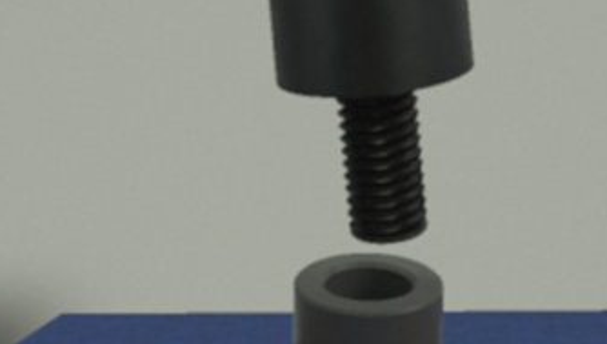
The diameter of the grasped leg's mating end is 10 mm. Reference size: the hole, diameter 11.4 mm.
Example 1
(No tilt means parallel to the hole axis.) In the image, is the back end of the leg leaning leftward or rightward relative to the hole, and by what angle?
Leftward, 6°
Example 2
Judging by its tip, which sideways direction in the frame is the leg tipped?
Right
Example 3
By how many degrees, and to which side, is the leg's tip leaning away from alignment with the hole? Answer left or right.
6 degrees, right
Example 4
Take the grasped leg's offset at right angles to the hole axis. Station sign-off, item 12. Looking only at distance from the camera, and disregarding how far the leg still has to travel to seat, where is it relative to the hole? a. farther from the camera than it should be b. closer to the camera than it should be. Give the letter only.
b
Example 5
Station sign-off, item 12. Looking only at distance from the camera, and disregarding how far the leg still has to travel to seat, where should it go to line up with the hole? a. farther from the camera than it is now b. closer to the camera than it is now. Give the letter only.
a
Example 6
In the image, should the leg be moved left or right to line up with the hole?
Left
